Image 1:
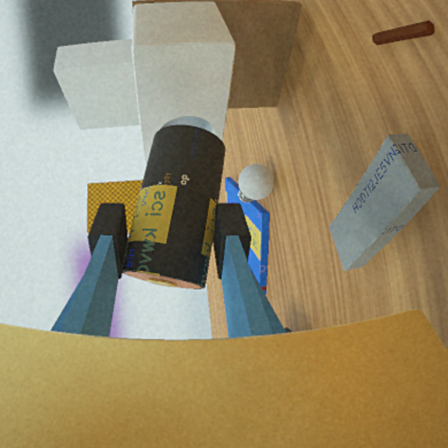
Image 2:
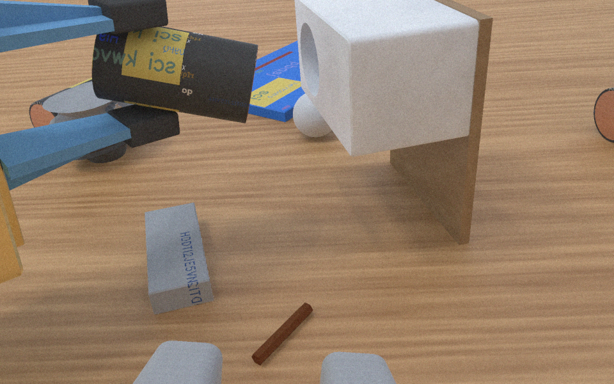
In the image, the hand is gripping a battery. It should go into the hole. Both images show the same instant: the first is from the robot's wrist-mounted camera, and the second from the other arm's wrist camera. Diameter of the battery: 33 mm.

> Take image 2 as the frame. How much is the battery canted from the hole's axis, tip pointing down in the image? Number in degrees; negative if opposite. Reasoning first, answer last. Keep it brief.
Tip at (252, 84)
50 mm back along its center line: (130, 62)
If it were straight, that would be at (130, 103)
The difference has a component of 40.6 px up in the image
At about 2.54 px/mm, that's 40.6 / 2.54 = 16.0 mm
Its tail end leans asin(16.0 / 50) = 19° that way, so its tip points down in the image
Final answer: 19
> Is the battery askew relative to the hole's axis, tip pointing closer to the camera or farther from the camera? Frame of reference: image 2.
closer
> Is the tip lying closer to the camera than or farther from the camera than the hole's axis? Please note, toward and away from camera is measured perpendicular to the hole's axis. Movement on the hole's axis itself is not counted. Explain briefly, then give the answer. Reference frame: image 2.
Image 2: tip at (252, 84), hole at (309, 60)
Image 1: tip at (189, 145), hole at (186, 137)
Let g be the gap along the axis, d the offset away from image 2's camera, and s the offset downward in image 2
s ≈ 6.9 mm
In image 2 it looks 25.2 mm out along the axis: 0.98 g + 0.22 d = 25.2
In image 1 it looks 3.6 mm out along the axis: 0.72 g + 0.68 d - 0.14 s = 3.6
Solving: g = 31.8 mm, d = -26.9 mm
Final answer: closer
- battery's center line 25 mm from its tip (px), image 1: (179, 196)
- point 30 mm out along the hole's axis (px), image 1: (192, 179)
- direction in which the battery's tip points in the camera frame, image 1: [0.18, -0.87, 0.45]
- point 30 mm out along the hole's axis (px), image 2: (247, 69)
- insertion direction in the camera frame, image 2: [0.97, -0.19, 0.18]
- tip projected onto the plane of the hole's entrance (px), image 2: (325, 73)
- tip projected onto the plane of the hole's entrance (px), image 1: (182, 100)
